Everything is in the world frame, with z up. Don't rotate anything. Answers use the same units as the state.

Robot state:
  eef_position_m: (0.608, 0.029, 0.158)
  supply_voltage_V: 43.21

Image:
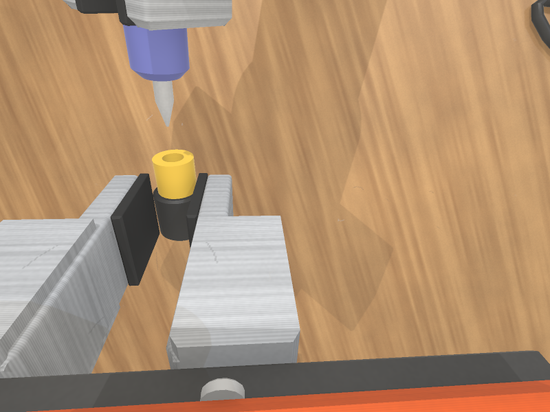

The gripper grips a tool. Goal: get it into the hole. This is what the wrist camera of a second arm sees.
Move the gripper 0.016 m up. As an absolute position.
(0.608, 0.029, 0.174)
